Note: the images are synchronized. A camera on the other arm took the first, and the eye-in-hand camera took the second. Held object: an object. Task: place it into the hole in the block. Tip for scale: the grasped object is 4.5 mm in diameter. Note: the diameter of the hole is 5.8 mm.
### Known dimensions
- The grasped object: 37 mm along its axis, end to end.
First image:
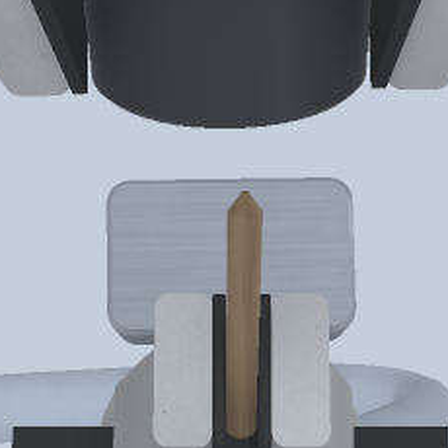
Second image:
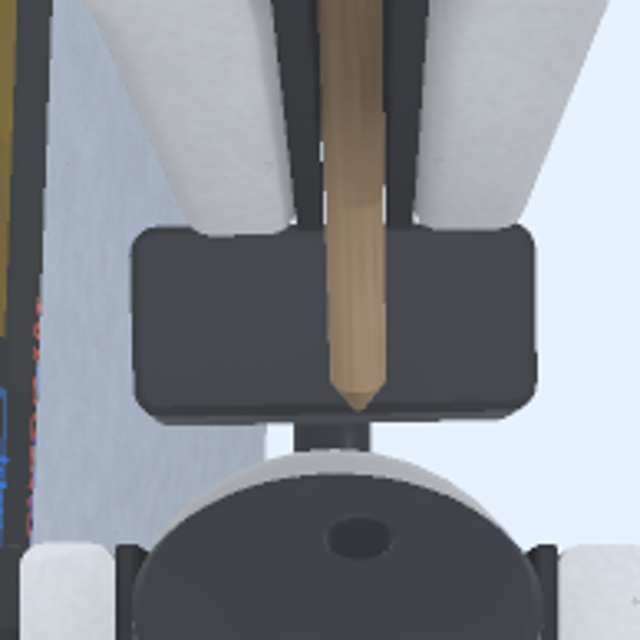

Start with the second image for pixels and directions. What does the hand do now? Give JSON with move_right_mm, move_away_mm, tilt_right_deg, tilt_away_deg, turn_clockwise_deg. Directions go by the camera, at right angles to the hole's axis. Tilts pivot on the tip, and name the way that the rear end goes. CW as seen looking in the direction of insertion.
{"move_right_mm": 0.2, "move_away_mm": -2.6, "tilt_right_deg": 2, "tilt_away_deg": -1, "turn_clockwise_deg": 0}
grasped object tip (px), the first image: (245, 192)
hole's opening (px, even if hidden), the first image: (245, 97)
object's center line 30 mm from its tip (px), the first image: (241, 387)
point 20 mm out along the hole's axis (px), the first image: (247, 244)
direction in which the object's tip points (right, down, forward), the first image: [0.02, -0.81, -0.59]
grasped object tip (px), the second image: (358, 407)
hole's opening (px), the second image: (359, 536)
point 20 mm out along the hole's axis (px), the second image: (362, 328)
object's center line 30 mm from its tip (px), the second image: (350, 36)
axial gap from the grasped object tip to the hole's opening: 1.1 cm
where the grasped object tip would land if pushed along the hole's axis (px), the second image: (357, 517)
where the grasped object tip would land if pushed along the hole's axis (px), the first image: (244, 105)

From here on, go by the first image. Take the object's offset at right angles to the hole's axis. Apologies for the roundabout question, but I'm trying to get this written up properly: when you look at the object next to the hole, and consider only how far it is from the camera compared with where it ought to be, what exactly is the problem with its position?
It's too close to the camera
